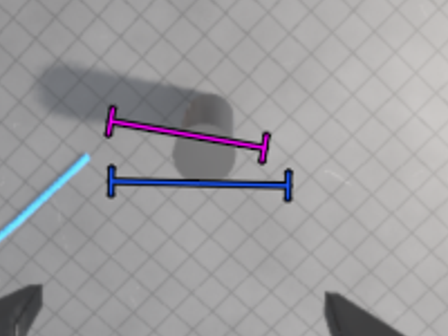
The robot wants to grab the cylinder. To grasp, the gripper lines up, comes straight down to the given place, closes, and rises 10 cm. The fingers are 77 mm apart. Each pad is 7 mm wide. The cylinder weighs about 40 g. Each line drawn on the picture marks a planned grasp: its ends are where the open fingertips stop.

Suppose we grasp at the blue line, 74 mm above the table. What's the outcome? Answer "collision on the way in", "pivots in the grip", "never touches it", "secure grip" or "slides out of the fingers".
slides out of the fingers
